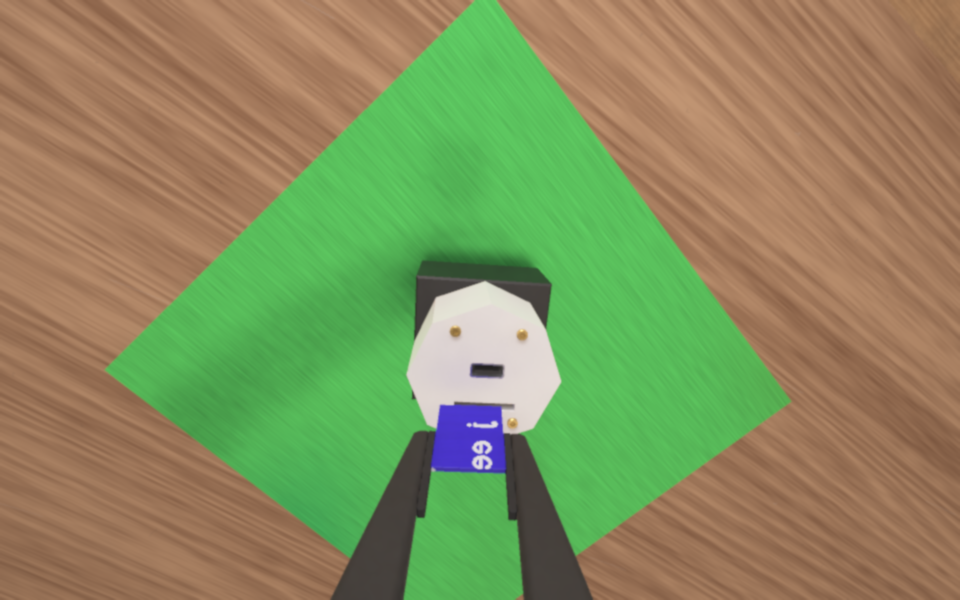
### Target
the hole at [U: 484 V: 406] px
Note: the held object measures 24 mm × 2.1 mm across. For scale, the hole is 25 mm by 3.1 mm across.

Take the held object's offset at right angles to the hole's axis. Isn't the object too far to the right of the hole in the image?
No
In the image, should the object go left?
No
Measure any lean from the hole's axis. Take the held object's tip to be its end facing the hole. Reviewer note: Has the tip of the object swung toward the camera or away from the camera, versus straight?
The tip has swung 7° toward the camera.
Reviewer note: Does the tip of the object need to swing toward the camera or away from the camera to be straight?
The tip needs to swing 7° away from the camera.
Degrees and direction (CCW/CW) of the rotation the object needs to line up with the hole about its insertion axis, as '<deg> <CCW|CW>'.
2 CW
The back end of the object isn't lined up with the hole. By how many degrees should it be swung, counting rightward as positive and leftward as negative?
+4°
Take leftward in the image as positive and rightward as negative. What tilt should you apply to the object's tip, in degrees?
4°
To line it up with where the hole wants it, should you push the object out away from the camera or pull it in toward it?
Push out
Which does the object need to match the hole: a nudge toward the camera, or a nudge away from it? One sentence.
It needs a nudge away from the camera.
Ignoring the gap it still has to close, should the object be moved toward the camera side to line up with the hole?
No
